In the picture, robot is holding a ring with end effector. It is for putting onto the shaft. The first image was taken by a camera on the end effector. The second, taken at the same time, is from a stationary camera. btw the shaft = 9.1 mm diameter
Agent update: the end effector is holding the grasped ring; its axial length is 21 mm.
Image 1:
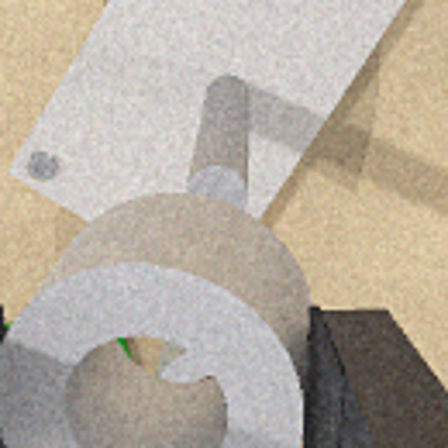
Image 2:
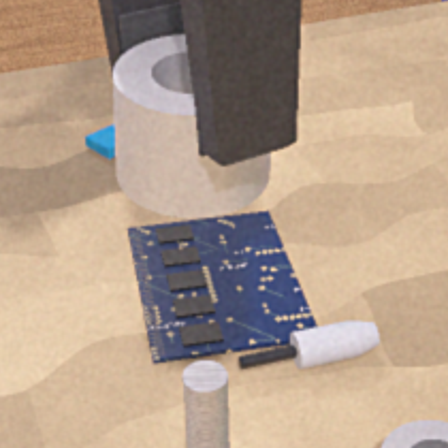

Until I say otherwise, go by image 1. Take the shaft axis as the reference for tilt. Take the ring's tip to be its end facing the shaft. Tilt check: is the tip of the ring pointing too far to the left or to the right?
right

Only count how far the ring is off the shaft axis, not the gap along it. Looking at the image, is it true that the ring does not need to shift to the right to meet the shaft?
No

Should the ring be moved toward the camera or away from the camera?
away from the camera

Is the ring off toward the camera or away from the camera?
toward the camera
